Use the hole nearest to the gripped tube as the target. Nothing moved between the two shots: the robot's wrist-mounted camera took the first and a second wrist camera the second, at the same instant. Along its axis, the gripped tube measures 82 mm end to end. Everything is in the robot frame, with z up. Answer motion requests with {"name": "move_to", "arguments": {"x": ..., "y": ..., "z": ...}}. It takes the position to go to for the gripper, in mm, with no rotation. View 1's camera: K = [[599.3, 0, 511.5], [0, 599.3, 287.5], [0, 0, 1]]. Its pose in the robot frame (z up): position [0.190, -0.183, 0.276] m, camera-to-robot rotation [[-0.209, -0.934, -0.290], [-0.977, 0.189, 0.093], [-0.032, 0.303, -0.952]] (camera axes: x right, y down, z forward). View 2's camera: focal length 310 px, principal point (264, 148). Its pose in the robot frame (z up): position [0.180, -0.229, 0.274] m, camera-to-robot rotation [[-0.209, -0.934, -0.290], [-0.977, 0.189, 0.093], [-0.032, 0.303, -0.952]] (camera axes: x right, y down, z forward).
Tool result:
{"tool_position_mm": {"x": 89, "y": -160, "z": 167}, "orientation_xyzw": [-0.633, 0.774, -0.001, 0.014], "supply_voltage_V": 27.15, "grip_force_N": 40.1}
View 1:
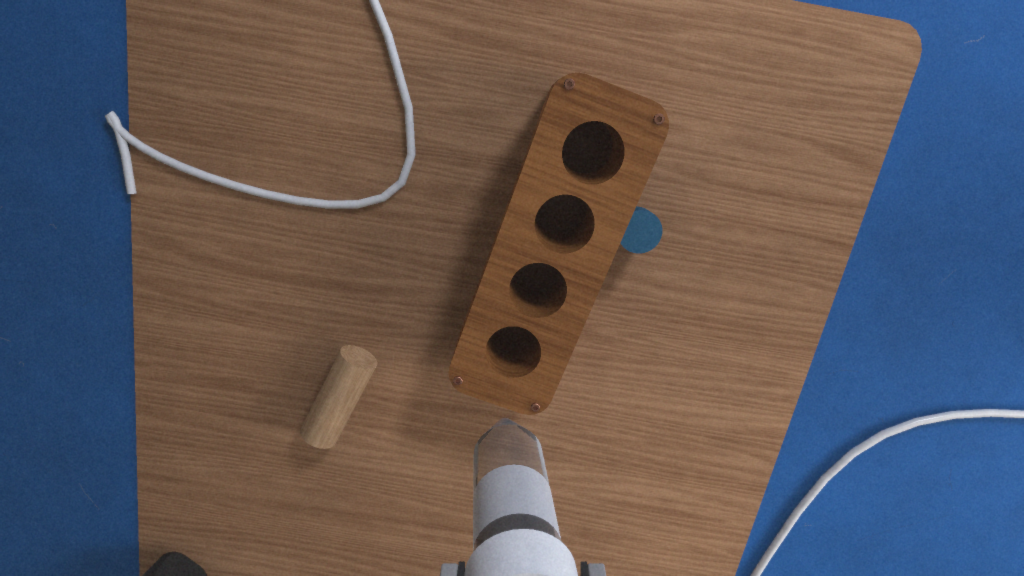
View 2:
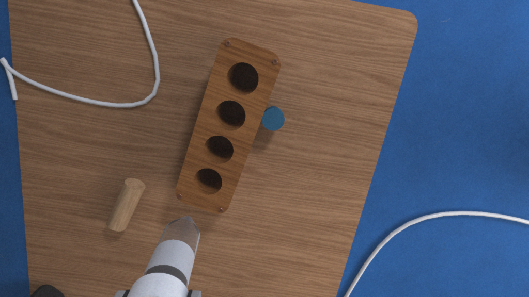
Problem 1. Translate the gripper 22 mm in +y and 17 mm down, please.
{"name": "move_to", "arguments": {"x": 89, "y": -138, "z": 150}}

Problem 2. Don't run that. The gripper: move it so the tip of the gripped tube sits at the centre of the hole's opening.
{"name": "move_to", "arguments": {"x": 89, "y": -161, "z": 108}}

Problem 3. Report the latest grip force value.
40.1 N
